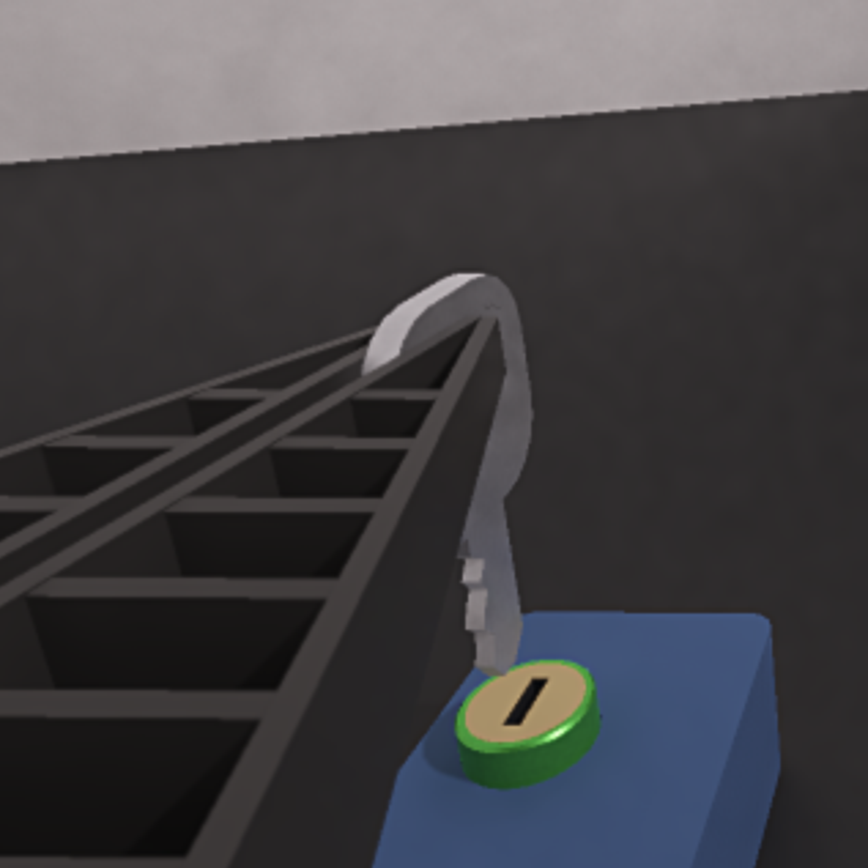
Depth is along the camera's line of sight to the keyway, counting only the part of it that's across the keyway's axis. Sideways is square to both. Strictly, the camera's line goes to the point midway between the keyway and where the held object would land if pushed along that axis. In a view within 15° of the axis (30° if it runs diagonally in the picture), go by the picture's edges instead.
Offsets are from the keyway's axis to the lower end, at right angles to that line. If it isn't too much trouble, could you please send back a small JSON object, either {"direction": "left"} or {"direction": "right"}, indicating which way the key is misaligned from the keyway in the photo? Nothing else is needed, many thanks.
{"direction": "left"}

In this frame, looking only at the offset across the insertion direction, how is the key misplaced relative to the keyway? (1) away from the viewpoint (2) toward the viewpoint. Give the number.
2

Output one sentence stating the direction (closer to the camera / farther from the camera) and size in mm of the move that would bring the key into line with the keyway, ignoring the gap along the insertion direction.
Move it 6.2 mm farther from the camera.

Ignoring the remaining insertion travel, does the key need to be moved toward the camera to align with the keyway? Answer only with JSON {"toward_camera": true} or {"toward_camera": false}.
{"toward_camera": false}
